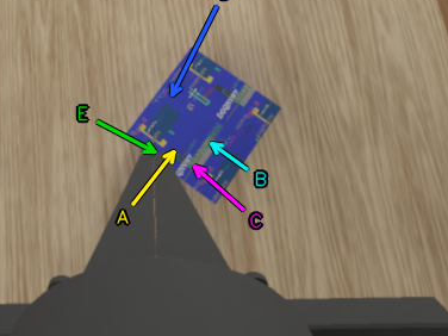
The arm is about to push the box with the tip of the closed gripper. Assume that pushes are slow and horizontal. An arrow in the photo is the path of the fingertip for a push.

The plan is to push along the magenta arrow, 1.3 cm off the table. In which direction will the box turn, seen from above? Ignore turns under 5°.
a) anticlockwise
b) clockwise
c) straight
b
